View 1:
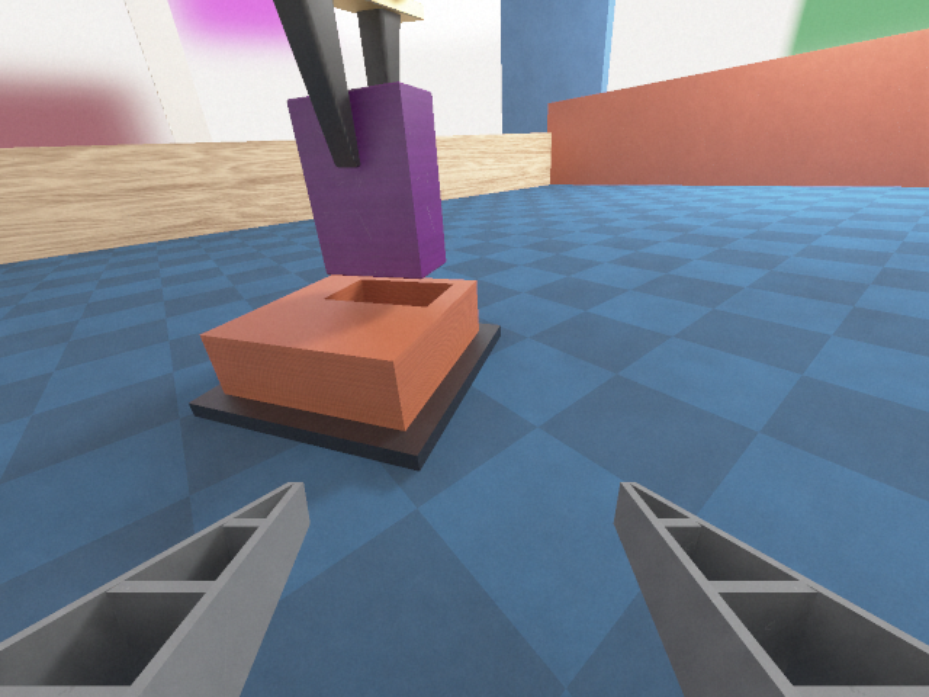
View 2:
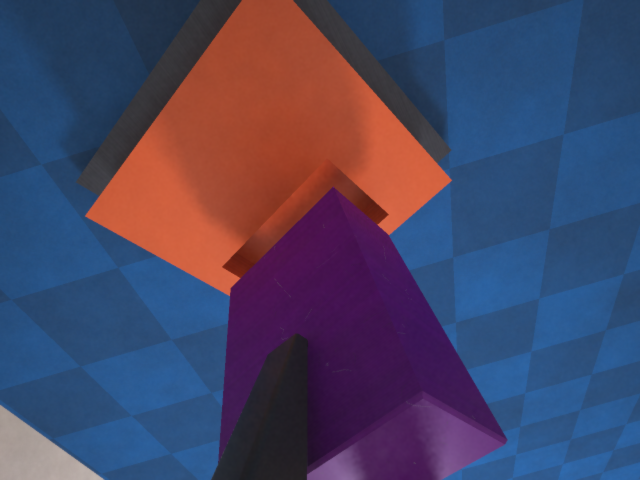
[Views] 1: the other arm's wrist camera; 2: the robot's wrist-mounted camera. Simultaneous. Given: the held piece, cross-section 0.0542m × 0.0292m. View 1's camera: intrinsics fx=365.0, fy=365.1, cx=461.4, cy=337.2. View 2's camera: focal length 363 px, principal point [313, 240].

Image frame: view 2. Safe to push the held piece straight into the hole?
Yes. It's lined up and straight, so slide it straight in.
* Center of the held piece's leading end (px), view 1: [387, 269]
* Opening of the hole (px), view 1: [389, 291]
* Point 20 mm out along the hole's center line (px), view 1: [383, 254]
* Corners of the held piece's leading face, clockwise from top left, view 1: [329, 274], [360, 261], [444, 263], [421, 279]
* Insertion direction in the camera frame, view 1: [0.07, 0.90, 0.44]
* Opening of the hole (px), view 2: [304, 241]
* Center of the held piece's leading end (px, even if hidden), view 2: [308, 260]
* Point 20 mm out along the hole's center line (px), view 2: [311, 272]
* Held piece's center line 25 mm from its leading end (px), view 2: [318, 307]
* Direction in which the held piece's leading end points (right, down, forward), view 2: [-0.14, -0.55, 0.82]
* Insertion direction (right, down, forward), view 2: [-0.14, -0.55, 0.82]
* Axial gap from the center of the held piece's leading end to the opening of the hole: 12.0 mm
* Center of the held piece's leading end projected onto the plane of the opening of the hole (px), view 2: [304, 242]
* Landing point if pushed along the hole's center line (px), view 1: [391, 291]
